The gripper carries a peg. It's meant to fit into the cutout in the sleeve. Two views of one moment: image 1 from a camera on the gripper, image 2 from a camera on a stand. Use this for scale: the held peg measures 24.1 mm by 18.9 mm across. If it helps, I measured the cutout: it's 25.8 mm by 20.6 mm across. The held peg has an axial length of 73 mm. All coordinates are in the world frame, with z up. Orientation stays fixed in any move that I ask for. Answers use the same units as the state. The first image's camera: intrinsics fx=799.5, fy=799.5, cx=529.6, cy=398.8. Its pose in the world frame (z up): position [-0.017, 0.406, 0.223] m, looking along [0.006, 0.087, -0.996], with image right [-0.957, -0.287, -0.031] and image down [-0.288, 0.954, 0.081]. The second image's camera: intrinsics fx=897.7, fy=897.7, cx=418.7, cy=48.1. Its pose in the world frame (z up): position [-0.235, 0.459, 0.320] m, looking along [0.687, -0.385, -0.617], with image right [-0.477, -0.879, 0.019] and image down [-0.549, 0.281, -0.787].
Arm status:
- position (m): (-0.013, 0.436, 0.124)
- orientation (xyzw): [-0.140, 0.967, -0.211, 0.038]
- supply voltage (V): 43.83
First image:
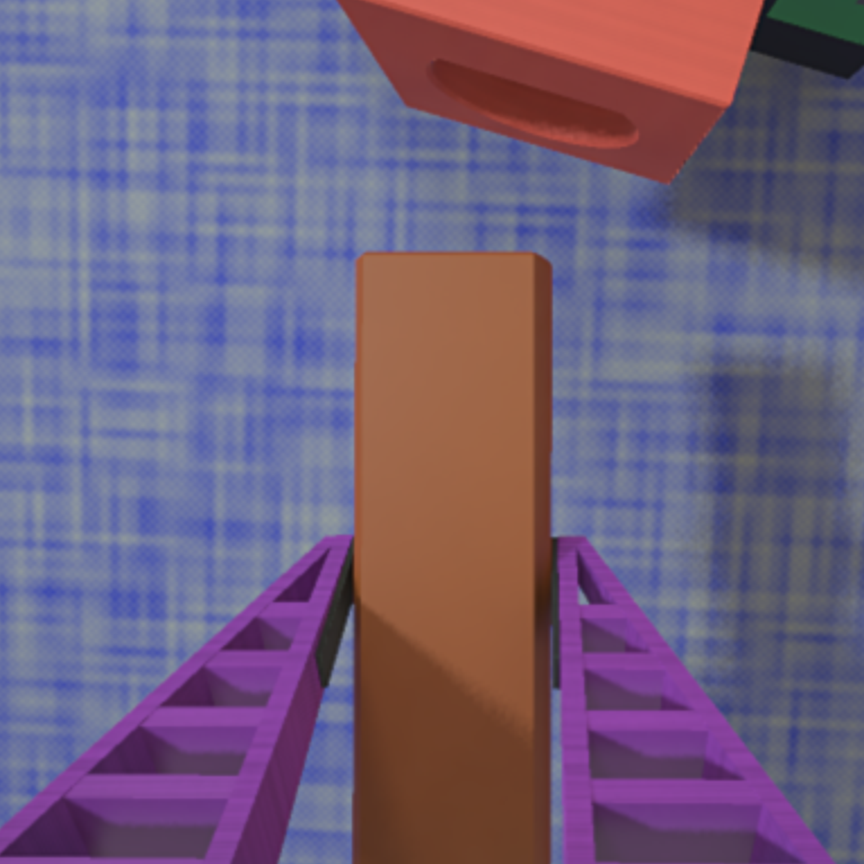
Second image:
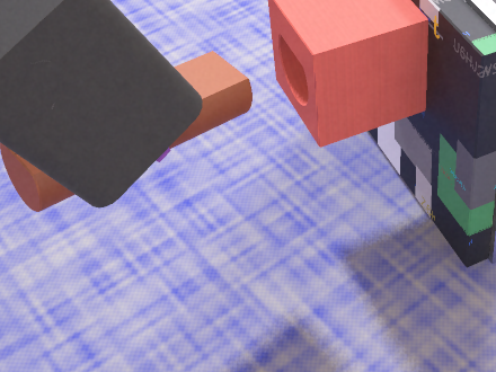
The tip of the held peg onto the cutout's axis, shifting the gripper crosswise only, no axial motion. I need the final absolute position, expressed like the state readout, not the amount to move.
(-0.017, 0.436, 0.124)

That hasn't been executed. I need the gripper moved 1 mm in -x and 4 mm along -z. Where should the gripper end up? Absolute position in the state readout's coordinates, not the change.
(-0.014, 0.436, 0.120)
